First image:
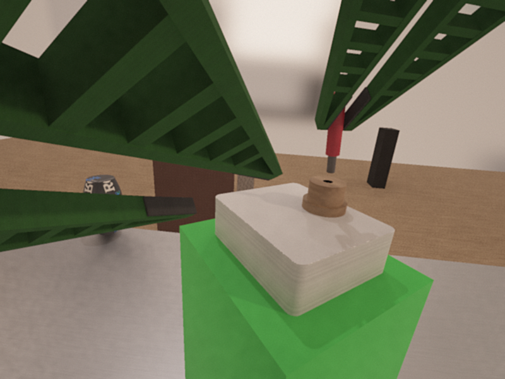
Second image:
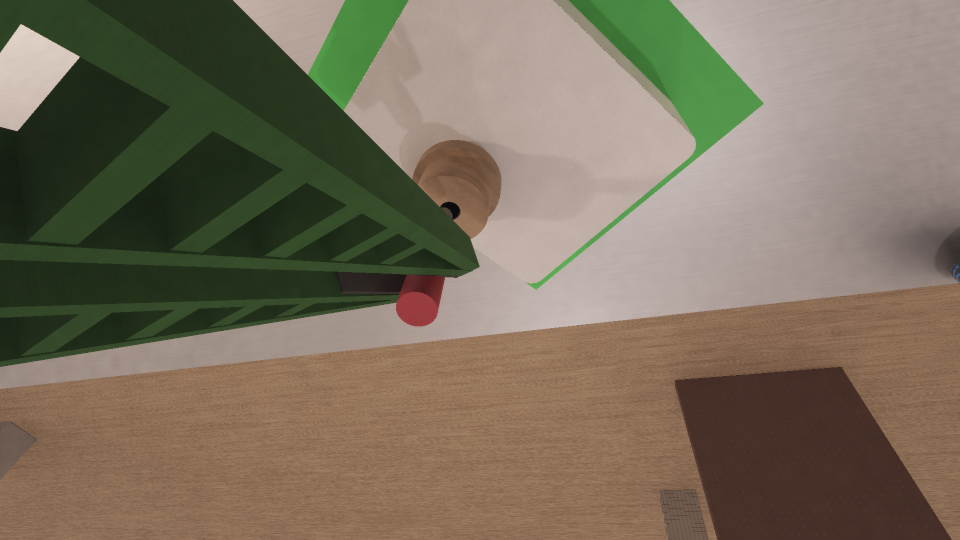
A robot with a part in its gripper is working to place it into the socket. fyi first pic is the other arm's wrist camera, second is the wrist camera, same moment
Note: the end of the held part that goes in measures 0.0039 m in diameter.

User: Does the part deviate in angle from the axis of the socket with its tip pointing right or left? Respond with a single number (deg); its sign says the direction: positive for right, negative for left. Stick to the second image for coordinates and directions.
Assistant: 0
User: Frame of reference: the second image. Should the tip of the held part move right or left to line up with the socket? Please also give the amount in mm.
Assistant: right, 1 mm
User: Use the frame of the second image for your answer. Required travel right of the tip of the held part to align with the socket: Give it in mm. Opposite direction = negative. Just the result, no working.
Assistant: 1
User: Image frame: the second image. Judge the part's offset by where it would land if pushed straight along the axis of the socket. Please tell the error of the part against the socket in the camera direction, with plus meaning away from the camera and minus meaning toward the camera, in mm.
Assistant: -2 mm
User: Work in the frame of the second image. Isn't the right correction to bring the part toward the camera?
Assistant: No
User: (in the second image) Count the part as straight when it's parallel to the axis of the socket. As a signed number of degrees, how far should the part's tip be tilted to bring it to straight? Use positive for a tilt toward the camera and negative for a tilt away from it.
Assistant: +9°
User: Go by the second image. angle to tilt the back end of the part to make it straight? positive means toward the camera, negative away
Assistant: -9°
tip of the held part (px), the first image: (330, 171)
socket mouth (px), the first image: (327, 181)
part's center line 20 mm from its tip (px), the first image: (335, 129)
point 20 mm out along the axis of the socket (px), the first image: (335, 139)
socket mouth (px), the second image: (449, 210)
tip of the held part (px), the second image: (443, 215)
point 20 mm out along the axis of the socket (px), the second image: (434, 266)
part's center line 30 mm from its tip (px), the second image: (421, 292)
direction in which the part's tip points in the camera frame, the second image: [0.04, -0.50, 0.86]
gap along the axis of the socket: 5 mm
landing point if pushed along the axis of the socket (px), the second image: (447, 202)
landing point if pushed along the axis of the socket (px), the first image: (328, 182)
